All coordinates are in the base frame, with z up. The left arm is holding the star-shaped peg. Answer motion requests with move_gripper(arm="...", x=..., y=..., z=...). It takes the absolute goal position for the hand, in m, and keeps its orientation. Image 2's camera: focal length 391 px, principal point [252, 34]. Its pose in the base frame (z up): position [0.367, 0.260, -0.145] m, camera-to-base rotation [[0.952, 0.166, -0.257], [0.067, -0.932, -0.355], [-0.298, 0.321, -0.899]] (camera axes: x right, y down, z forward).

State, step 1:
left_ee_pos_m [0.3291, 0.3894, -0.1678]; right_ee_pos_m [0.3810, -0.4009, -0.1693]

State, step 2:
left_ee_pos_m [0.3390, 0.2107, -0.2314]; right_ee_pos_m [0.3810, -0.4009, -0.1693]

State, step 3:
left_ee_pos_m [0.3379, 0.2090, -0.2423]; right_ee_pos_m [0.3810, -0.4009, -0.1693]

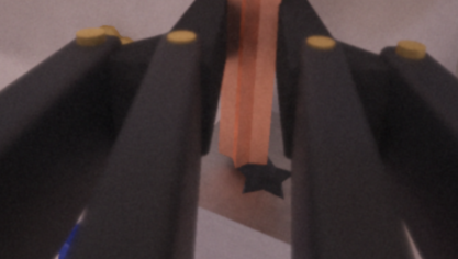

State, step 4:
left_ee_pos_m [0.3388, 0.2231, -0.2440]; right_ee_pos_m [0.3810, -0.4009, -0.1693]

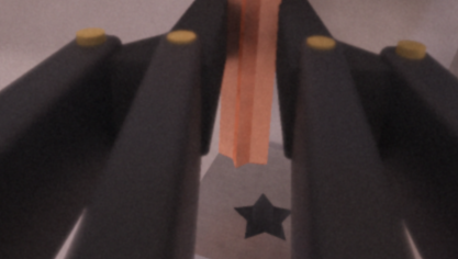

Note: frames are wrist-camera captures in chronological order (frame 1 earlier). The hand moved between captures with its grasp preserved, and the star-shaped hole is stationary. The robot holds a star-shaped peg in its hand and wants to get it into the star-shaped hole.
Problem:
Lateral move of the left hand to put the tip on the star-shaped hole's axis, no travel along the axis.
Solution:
move_gripper(arm="left", x=0.3473, y=0.2231, z=-0.2396)
